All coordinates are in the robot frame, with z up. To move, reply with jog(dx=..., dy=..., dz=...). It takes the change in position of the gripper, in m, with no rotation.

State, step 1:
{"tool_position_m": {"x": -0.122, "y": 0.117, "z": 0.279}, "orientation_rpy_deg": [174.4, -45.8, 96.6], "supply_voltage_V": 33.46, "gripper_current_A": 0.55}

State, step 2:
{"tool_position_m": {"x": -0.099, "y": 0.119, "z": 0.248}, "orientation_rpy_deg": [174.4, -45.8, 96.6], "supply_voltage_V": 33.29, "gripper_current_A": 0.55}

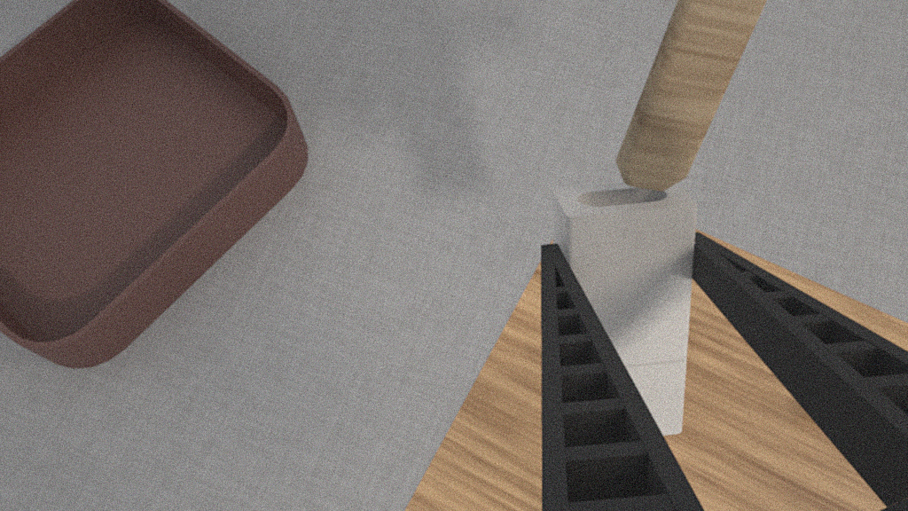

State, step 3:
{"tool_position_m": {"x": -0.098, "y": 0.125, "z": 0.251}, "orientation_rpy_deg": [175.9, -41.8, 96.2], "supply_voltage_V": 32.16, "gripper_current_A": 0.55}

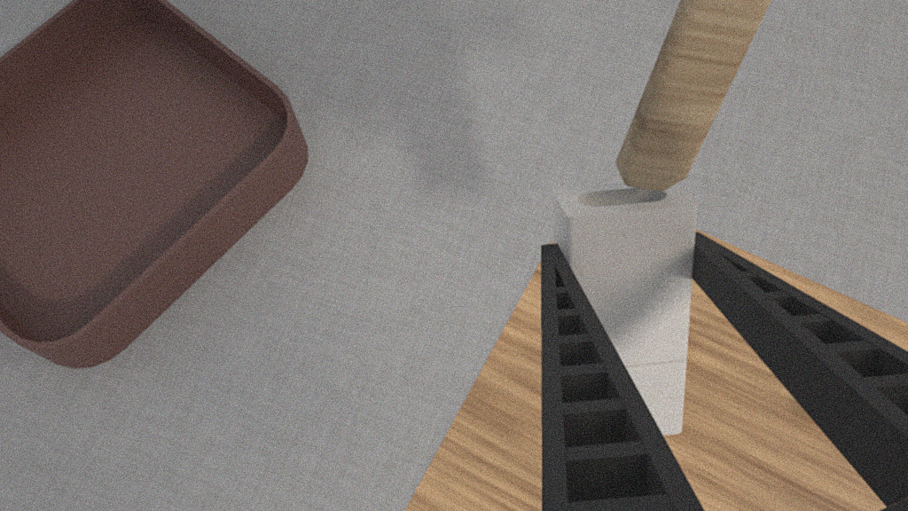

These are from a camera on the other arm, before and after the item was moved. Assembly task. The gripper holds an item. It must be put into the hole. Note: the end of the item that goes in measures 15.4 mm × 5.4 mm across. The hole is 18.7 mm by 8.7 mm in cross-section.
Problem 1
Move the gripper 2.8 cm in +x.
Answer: jog(dx=0.028, dy=0.000, dz=0.000)
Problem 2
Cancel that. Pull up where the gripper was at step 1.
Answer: {"x": -0.122, "y": 0.117, "z": 0.279}
